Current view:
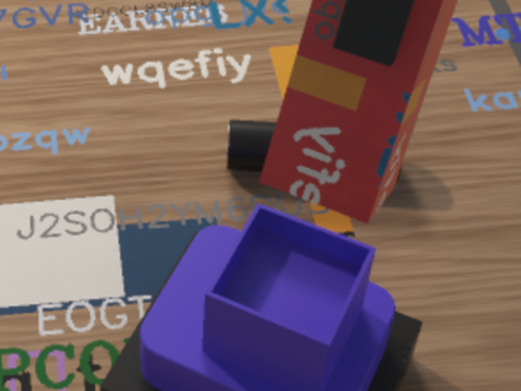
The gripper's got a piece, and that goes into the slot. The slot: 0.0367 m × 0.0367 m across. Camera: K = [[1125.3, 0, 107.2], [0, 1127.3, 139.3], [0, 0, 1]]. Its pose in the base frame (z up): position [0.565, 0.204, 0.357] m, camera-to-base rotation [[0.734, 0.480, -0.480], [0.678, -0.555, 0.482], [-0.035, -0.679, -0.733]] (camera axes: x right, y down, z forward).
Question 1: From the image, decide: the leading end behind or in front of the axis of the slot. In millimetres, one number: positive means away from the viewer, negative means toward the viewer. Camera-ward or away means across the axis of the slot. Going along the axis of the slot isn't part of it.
0
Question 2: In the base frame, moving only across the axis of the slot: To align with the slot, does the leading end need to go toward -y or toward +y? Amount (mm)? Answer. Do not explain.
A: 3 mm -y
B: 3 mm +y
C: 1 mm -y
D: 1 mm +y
A
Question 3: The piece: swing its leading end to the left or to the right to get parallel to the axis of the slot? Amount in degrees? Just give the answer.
right, 8°
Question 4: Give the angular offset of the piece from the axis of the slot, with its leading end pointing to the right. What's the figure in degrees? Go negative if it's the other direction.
-8
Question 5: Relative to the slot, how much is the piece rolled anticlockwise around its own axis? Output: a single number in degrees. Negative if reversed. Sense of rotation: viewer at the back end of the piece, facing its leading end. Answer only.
0
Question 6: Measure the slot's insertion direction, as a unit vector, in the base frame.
[0.00, 0.00, -1.00]
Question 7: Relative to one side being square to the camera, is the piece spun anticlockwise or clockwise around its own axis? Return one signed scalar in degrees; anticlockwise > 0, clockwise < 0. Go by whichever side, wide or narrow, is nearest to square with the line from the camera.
-9
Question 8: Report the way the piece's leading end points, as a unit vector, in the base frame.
[0.10, -0.46, -0.88]
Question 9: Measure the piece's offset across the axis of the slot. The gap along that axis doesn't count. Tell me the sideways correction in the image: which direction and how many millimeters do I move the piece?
Left, 6 mm
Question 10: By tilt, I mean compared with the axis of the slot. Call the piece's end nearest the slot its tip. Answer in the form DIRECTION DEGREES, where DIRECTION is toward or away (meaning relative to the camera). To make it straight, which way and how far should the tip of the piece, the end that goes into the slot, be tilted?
away 27
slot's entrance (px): (291, 270)
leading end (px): (327, 185)
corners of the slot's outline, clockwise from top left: (260, 207), (370, 249), (326, 340), (211, 292)
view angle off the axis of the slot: 37°
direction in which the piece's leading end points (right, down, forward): [-0.21, 0.90, 0.38]
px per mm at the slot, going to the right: 3.3
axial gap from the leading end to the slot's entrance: 41 mm
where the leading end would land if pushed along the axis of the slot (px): (313, 274)
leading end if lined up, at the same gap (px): (304, 181)
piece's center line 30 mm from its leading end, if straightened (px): (340, 109)
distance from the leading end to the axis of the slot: 6 mm
